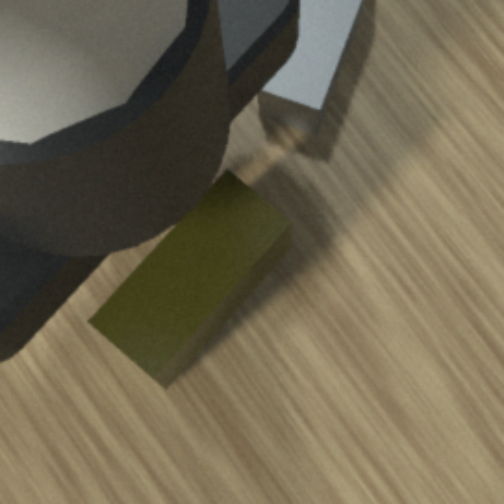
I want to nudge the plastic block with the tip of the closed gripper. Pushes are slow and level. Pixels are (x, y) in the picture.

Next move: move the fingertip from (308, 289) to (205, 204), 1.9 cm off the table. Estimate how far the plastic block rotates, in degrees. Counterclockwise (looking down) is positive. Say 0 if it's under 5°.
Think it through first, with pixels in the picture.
In the picture, it goes mostly left.
The center of mass is at (195, 282).
The push's line passes above the center of mass.
Pushing left, above the center of mass, turns it counterclockwise.
Answer: 51
